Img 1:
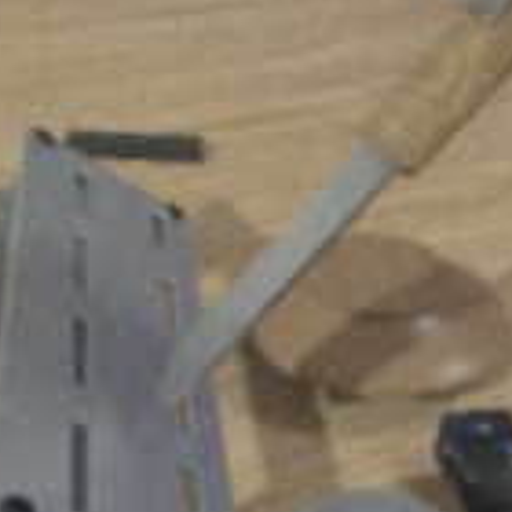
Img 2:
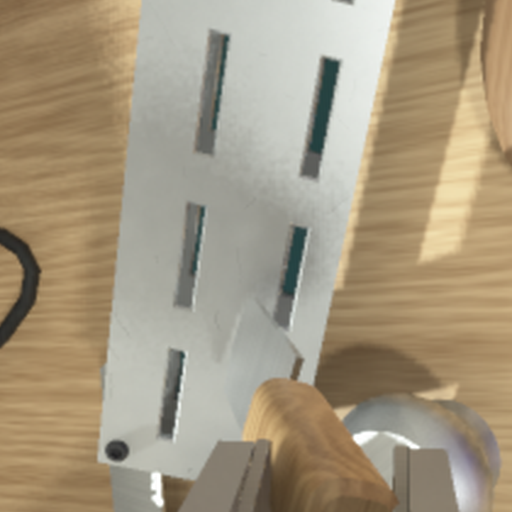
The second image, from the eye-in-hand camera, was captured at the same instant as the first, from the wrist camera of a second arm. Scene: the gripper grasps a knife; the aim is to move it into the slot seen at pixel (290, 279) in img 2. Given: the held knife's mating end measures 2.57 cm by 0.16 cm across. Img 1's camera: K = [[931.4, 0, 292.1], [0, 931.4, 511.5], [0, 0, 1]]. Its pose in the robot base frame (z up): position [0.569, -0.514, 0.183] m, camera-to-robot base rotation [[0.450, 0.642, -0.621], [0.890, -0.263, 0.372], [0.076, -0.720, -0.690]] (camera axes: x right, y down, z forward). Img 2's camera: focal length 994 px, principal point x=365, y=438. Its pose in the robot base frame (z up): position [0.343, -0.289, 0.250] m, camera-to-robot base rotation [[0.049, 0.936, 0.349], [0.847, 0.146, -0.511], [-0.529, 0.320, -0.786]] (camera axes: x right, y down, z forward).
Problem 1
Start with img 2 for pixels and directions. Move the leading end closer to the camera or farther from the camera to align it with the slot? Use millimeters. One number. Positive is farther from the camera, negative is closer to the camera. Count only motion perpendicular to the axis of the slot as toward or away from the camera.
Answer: -17.3
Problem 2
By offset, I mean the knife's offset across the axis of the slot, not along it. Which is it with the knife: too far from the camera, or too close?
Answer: Too far from the camera, 17.3 mm.
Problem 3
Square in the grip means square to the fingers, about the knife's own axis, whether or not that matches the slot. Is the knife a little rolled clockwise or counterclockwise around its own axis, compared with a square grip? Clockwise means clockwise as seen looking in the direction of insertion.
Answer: clockwise
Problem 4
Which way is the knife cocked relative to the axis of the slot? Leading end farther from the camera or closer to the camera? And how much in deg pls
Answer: farther, 15 deg
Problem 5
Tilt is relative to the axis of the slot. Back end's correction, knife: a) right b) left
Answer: b
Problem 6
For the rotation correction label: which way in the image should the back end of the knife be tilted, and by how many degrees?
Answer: Left, 12°
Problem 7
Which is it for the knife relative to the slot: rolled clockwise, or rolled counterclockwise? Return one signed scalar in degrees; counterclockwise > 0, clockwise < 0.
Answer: -7
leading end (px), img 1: x=159, y=395
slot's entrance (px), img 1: x=179, y=392
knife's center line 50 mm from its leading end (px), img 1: x=313, y=229
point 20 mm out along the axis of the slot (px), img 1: x=223, y=333
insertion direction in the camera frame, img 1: [-0.58, 0.64, 0.50]
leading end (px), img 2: x=236, y=337
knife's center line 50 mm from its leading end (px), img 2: x=265, y=389
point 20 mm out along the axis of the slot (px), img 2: x=282, y=308
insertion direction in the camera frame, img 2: [0.02, -0.49, 0.87]
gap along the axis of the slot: 7.0 mm
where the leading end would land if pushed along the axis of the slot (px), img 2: x=239, y=326
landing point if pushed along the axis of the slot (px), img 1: x=144, y=416
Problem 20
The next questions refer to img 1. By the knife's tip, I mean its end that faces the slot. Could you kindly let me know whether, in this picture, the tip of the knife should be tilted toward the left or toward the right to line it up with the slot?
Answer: The tip should be tilted toward the right.
